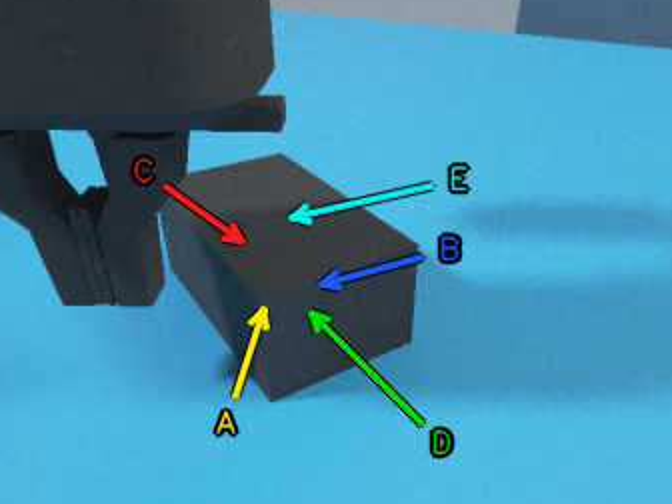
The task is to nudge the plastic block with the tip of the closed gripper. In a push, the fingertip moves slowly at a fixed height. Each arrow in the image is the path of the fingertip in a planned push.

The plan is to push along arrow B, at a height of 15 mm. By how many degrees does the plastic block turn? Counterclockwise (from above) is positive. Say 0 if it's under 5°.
-30
